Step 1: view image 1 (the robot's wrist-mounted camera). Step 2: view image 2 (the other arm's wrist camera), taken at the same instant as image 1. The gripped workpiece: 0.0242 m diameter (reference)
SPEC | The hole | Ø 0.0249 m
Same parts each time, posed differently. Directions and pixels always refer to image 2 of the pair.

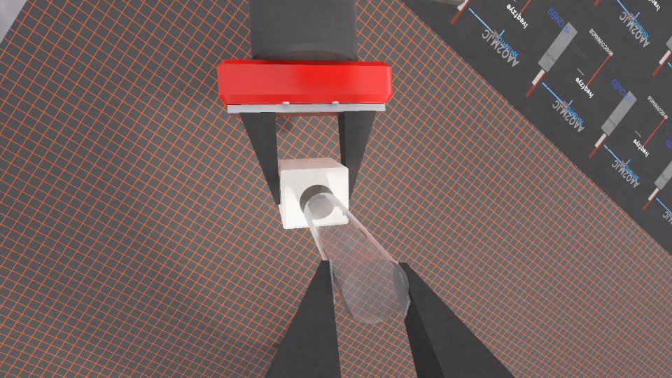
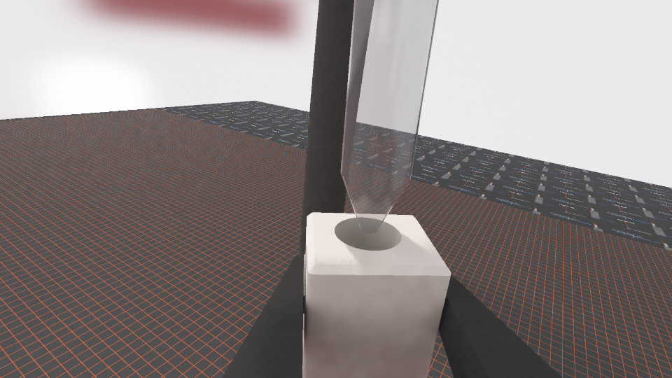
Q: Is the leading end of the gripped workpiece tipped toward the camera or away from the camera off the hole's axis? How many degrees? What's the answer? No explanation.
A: 0 deg
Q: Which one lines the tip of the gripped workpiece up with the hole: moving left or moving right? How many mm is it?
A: 0.2 mm left
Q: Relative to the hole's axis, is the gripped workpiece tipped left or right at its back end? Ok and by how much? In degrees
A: 0 deg
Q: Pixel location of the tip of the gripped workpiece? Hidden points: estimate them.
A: (368, 229)
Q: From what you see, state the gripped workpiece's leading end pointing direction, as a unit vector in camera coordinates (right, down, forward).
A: [-0.07, 0.93, 0.37]
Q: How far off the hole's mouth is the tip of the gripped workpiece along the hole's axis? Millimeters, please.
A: 1.2 mm

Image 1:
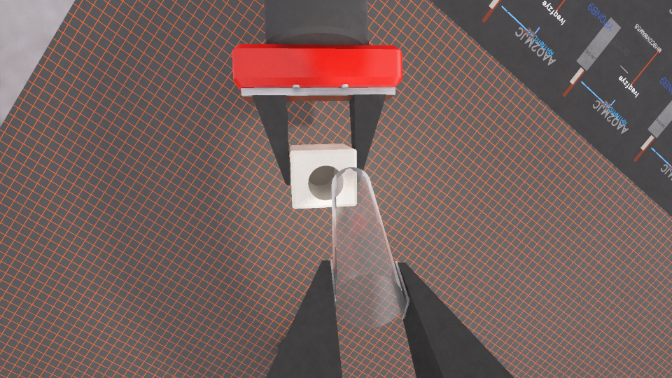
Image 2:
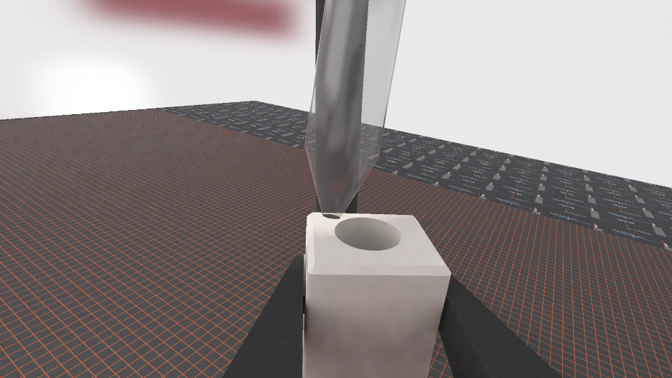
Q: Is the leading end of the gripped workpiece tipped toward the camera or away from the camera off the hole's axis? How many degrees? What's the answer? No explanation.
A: 13 deg toward
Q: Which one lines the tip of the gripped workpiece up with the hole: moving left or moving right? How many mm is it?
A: 13.2 mm right
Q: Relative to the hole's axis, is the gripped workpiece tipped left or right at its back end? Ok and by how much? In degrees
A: 4 deg right
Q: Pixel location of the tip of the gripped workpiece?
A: (331, 216)
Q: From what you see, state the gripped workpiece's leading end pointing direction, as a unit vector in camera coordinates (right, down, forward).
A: [-0.16, 0.98, 0.15]
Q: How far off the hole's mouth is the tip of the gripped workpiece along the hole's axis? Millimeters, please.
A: 10.5 mm

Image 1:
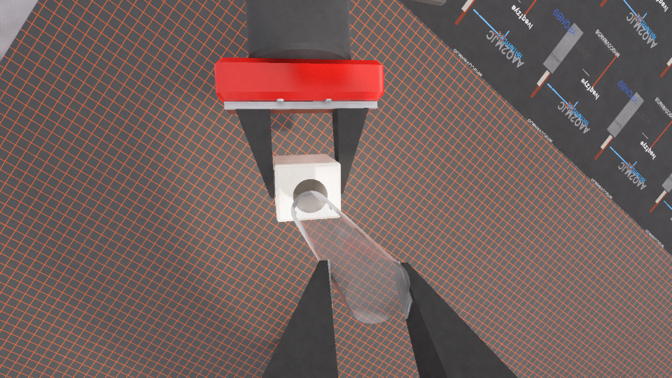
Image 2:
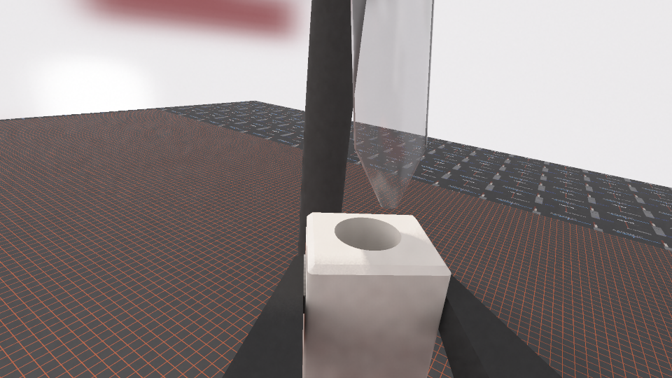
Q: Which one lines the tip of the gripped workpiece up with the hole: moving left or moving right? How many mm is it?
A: 6.4 mm left
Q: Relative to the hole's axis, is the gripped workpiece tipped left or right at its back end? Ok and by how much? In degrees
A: 7 deg left
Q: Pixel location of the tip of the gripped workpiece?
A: (389, 205)
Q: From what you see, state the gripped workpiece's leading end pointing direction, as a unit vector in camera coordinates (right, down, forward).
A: [0.04, 0.93, 0.36]
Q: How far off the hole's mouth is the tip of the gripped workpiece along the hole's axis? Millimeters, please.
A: 11.3 mm

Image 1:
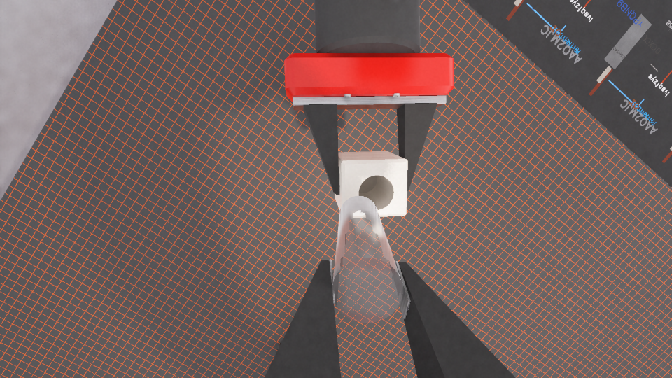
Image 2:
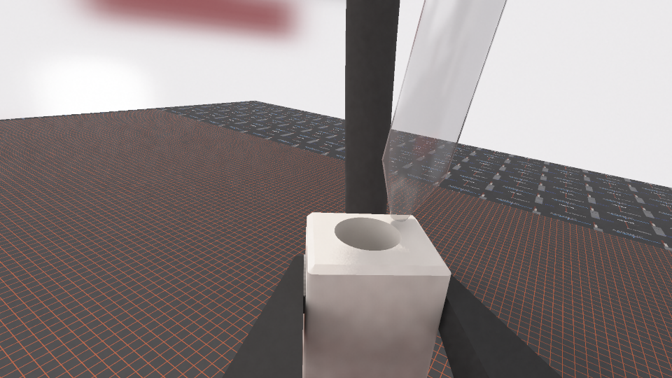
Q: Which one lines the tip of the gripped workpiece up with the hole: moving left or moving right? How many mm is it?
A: 10.6 mm left
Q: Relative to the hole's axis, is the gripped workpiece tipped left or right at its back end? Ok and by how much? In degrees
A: 7 deg right
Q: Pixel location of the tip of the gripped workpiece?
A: (398, 218)
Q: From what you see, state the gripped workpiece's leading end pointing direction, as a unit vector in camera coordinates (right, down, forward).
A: [-0.20, 0.90, 0.38]
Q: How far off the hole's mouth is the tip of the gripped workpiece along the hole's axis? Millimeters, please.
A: 2.1 mm

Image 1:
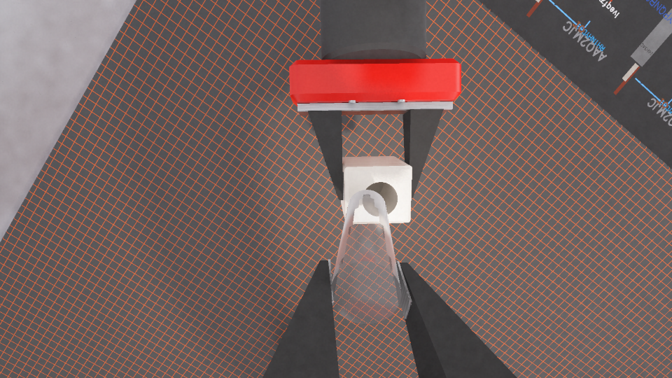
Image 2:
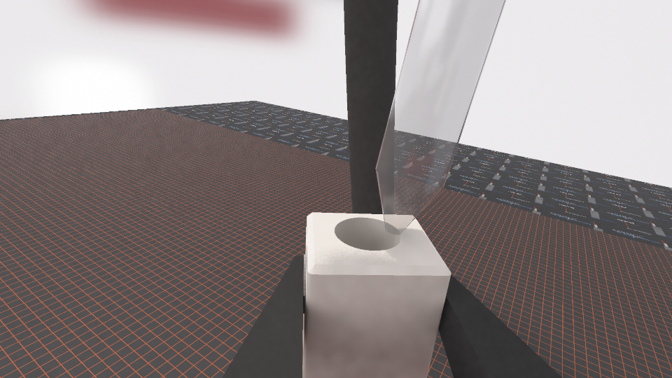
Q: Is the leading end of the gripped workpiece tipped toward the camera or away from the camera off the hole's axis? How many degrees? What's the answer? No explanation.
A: 3 deg toward
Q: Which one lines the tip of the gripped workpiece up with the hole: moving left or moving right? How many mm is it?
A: 9.2 mm left
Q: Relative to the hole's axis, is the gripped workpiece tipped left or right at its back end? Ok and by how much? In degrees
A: 7 deg right
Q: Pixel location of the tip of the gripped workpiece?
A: (393, 230)
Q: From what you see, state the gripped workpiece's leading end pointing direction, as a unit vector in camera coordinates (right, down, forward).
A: [-0.20, 0.92, 0.34]
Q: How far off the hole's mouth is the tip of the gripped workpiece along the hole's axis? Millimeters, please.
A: 1.4 mm

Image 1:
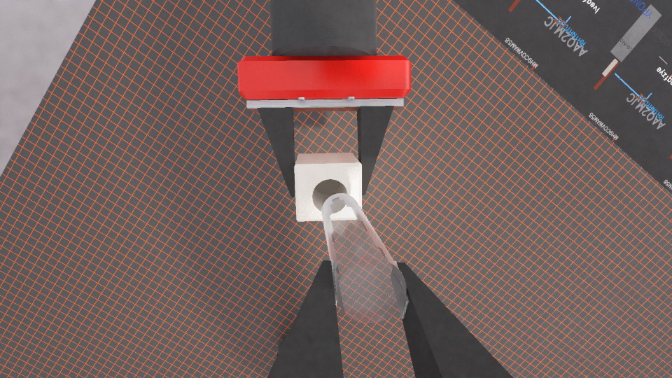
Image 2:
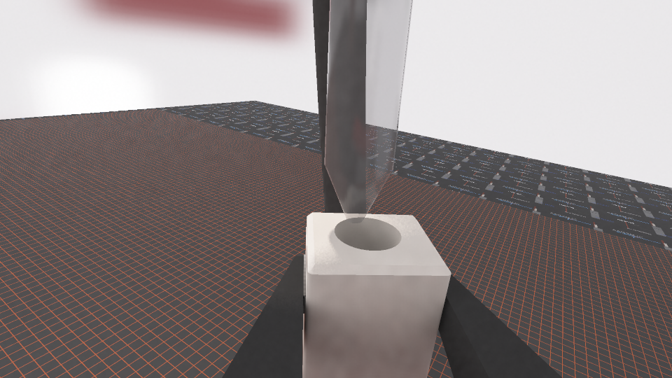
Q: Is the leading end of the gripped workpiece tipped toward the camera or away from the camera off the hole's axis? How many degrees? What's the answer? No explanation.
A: 2 deg away
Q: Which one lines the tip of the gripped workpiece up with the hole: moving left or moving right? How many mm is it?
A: 5.4 mm right
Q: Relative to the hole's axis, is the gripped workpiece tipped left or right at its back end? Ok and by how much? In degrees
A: 1 deg left
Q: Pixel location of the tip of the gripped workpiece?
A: (354, 219)
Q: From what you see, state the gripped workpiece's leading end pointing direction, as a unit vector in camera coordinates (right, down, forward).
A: [-0.04, 0.92, 0.40]
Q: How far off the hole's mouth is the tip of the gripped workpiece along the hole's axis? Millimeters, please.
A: 3.3 mm
